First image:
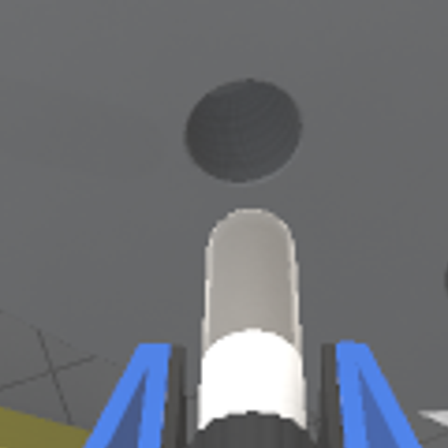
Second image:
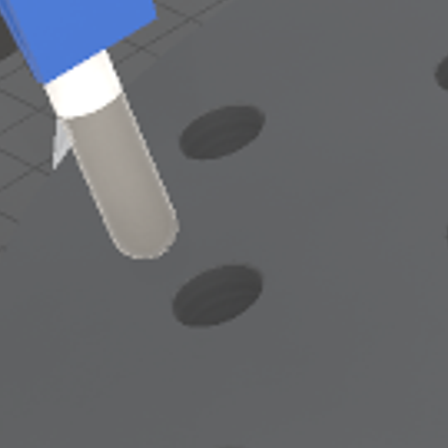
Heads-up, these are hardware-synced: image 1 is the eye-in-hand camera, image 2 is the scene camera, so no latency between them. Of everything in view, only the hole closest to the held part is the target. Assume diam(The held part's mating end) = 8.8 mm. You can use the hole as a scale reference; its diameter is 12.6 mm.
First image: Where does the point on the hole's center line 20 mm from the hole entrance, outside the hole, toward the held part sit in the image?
(276, 238)
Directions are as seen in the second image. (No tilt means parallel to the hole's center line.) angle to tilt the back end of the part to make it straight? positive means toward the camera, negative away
+9°
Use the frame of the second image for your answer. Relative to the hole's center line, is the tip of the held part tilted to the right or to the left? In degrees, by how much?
Right, 1 degree
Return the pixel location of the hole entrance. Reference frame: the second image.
(216, 293)
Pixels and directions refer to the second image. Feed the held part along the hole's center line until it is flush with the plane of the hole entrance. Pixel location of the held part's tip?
(180, 313)
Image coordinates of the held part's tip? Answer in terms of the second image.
(155, 253)
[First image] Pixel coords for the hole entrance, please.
(244, 134)
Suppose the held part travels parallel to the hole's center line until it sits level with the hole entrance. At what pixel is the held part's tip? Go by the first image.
(236, 177)
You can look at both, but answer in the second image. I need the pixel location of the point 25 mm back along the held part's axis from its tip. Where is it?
(84, 89)
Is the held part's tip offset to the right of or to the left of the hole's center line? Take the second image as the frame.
Left
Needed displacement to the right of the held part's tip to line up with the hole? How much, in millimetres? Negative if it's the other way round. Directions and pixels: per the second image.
5.3
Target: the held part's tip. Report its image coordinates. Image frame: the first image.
(251, 230)
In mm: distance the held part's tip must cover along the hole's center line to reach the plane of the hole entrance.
10.5 mm
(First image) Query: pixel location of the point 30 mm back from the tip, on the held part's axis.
(252, 418)
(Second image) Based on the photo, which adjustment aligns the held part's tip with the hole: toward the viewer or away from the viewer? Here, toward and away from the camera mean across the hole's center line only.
Away
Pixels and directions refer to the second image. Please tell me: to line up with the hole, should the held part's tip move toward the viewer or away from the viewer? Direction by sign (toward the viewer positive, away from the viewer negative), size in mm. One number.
-1.1
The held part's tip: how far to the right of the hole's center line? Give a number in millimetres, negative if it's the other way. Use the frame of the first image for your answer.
-2.2
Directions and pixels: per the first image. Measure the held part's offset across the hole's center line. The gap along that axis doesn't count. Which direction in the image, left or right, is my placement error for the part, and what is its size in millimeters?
Left, 2.2 mm
